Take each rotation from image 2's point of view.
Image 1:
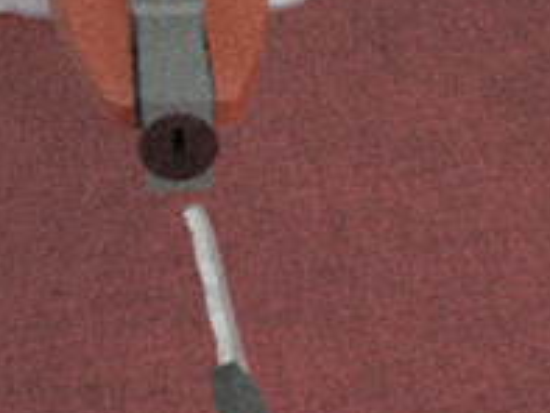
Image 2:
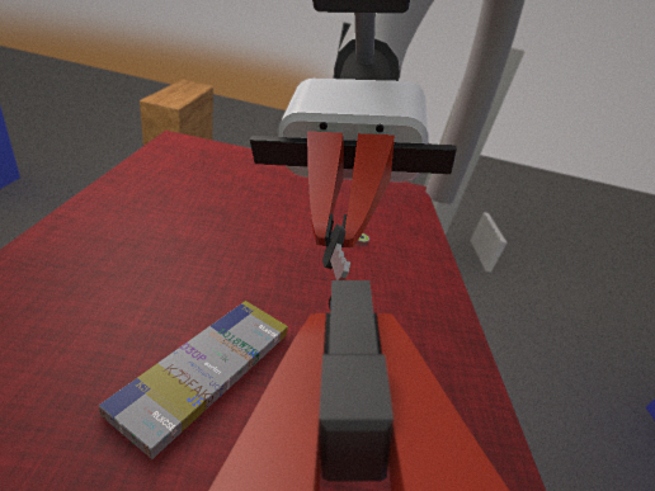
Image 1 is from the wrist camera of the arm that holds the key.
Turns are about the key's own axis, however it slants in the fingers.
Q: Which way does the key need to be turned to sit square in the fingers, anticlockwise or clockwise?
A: anticlockwise

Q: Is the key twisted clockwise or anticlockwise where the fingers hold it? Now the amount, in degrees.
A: 19° clockwise
